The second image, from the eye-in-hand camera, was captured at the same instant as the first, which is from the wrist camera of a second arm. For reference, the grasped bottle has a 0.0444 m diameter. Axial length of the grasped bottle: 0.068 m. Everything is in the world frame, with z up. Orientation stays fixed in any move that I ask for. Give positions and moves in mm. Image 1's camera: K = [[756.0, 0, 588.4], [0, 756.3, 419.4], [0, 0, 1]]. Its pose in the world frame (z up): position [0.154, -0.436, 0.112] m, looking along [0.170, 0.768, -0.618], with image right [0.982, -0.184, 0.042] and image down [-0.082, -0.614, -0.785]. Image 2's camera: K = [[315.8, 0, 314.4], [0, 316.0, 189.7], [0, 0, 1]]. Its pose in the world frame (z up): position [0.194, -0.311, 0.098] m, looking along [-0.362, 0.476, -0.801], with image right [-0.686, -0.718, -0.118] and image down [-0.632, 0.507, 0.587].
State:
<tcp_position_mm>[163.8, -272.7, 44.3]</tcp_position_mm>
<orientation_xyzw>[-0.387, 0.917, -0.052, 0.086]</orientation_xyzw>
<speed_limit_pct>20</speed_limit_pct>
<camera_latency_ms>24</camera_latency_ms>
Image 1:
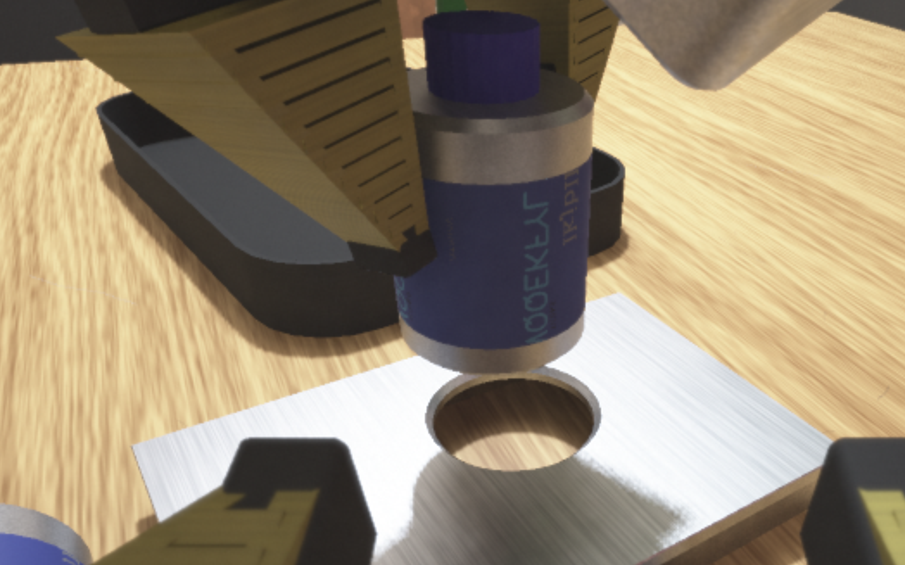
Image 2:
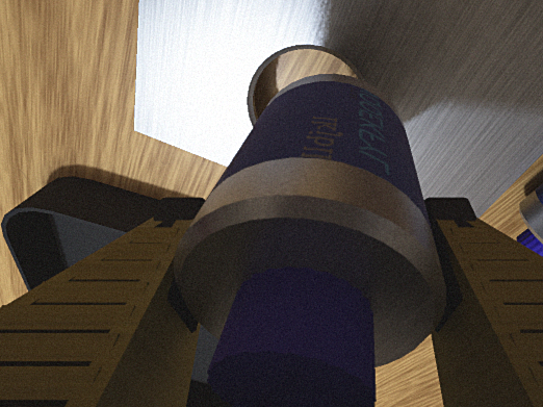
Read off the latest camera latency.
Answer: 24 ms
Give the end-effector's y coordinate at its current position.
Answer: -272.7
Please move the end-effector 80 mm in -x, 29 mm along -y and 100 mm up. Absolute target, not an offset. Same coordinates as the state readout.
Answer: [83.8, -301.7, 144.3]
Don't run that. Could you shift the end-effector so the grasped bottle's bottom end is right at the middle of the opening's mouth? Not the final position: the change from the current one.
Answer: [5.4, 10.9, -34.6]
